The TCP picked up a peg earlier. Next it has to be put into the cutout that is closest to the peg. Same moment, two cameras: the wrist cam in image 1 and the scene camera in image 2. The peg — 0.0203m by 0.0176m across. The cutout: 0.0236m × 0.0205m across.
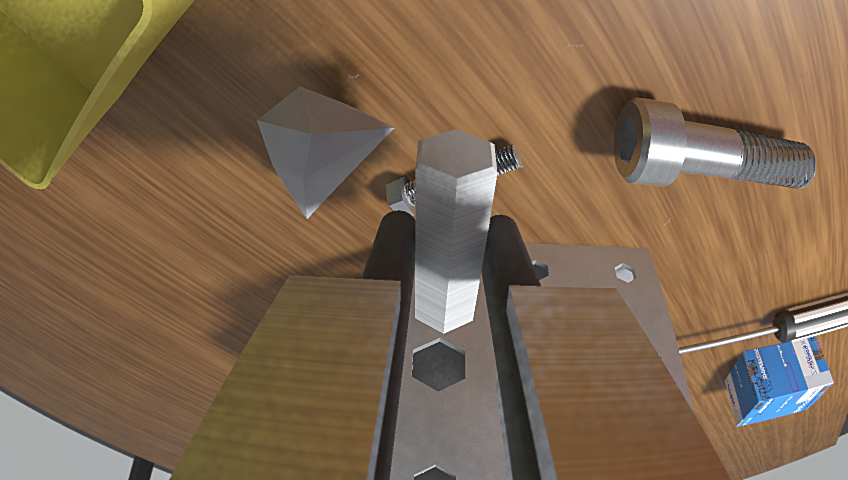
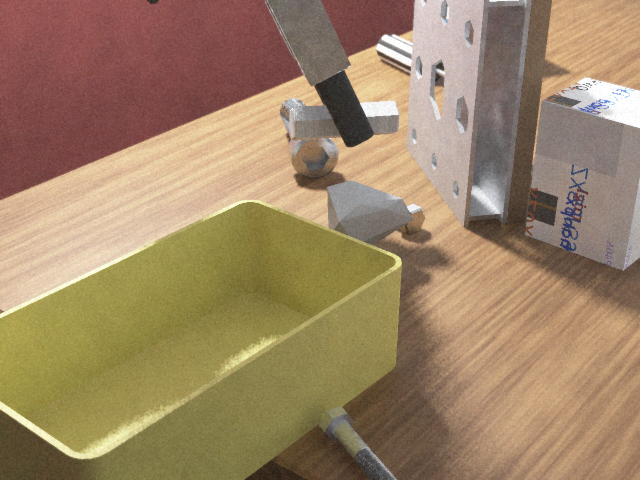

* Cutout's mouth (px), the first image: (439, 363)
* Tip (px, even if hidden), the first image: (444, 307)
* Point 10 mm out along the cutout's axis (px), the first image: (440, 351)
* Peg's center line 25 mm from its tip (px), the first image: (448, 256)
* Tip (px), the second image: (395, 117)
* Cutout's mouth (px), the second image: (462, 114)
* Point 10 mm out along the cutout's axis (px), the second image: (445, 116)
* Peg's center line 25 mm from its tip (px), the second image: (353, 120)
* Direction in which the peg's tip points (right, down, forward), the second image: [0.98, -0.09, 0.20]
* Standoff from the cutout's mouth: 41 mm
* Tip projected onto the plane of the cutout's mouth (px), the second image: (462, 112)
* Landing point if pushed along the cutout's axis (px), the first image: (439, 366)
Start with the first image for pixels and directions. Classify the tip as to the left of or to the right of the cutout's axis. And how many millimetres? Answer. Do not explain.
0 mm
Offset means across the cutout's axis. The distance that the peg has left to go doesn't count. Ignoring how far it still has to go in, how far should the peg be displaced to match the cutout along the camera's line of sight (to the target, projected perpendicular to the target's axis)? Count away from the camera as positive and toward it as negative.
+1 mm
